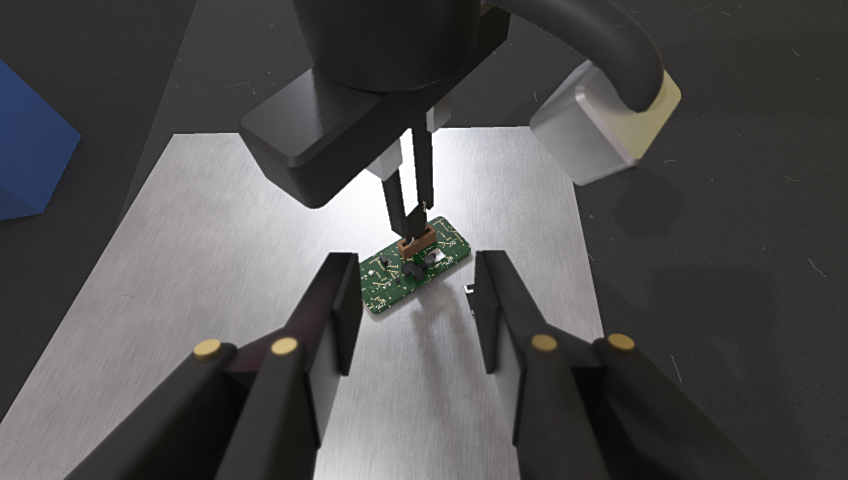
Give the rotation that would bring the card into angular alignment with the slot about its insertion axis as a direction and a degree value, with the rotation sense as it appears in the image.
clockwise 17 deg
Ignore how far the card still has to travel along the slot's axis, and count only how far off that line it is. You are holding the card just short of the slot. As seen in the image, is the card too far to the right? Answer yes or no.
Yes
